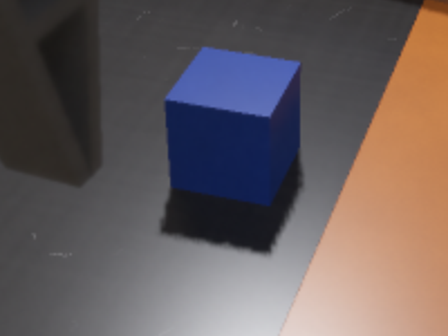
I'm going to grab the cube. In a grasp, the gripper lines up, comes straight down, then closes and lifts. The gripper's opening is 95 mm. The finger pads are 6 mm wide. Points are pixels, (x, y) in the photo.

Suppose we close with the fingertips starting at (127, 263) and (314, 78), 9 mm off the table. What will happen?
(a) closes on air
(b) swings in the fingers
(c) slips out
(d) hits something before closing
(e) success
e
